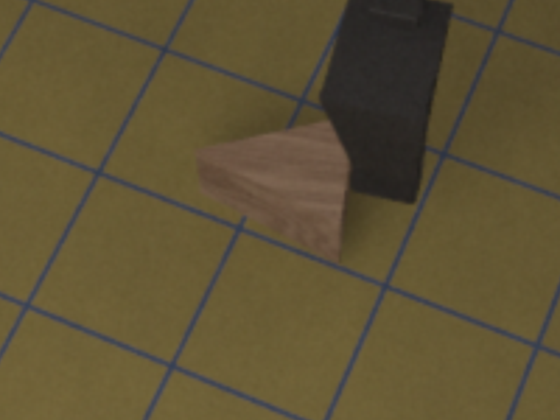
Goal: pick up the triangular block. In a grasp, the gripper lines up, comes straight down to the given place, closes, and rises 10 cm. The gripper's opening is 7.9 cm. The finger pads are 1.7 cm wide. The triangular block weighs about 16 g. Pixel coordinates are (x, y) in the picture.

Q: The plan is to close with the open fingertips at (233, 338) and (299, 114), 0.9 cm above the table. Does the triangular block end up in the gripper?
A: Yes.
